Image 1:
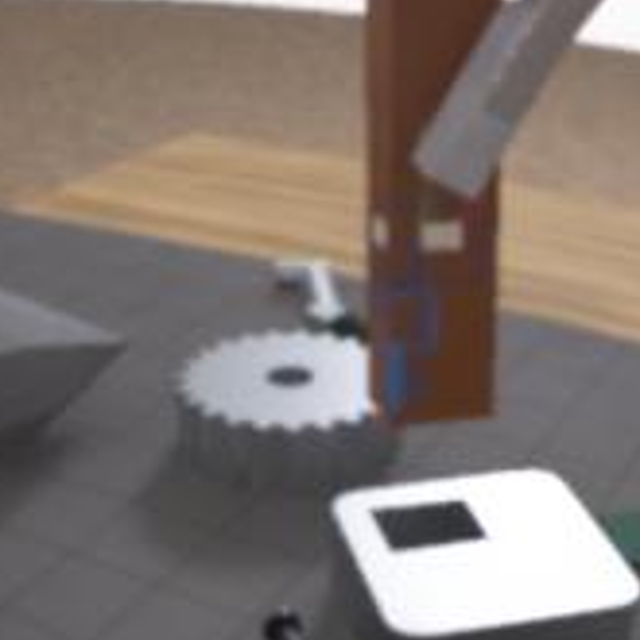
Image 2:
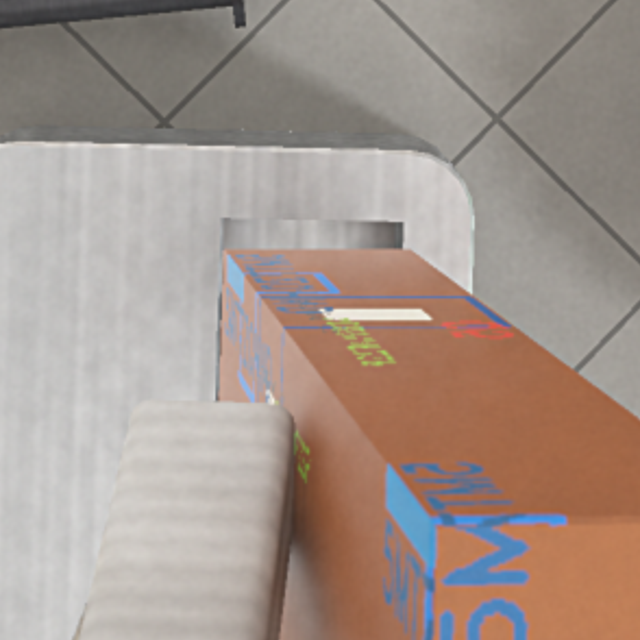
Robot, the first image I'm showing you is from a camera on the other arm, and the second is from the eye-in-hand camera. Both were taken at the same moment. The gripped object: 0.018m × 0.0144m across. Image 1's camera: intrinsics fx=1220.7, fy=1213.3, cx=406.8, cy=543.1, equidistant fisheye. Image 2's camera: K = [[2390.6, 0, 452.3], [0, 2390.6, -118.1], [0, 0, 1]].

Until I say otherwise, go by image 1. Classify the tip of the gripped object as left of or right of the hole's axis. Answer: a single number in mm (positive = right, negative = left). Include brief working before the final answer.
Leading end at (429, 408), hole at (429, 524)
Gap along the axis ≈ 23.8 mm
Pushed straight in, it lands at (422, 525)
Its miss has a component of 7.3 px left
Scale that way ≈ 5.51 px/mm
Offset = 7.3 / 5.51 = 1.3 mm
=> -1.3

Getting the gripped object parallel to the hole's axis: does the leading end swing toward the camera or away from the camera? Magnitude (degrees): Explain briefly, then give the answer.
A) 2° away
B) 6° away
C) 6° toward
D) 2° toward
If it were straight, the gripped object would be seen about 63° from end-on
It's seen about 69° from end-on
Its back end leans 69 - 63 = 6° away from the camera, so its leading end points toward the camera
=> B

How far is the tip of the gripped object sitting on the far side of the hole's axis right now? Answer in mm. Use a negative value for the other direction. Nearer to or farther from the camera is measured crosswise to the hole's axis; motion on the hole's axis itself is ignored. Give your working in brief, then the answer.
Leading end at (429, 408), hole at (429, 524)
Gap along the axis ≈ 23.8 mm
Pushed straight in, it lands at (422, 525)
Its miss has a component of 1.3 px toward the camera
Scale that way ≈ 2.94 px/mm
Offset = 1.3 / 2.94 = 0.4 mm
=> -0.4

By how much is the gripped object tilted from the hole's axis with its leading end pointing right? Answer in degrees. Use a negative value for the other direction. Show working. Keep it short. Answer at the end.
Leading end at (429, 408)
50 mm back along its center line: (432, 118)
If it were straight, that would be at (446, 125)
The difference has a component of 15.2 px left
At about 6.4 px/mm, that's 15.2 / 6.4 = 2.4 mm
Its back end leans asin(2.4 / 50) = 3° that way, so its leading end points right
=> +3
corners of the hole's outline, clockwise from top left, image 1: (366, 508), (465, 496), (494, 540), (390, 554)
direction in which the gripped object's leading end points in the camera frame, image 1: [0.00, 0.89, 0.45]
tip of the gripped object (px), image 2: (314, 367)
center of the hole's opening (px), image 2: (309, 332)
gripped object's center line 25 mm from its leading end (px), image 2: (365, 435)
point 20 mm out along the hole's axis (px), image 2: (312, 376)
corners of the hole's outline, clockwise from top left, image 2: (220, 218), (403, 221), (397, 447), (213, 444)
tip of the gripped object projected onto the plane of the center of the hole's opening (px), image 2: (310, 316)

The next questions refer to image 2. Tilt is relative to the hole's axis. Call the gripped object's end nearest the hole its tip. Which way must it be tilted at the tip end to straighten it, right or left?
right
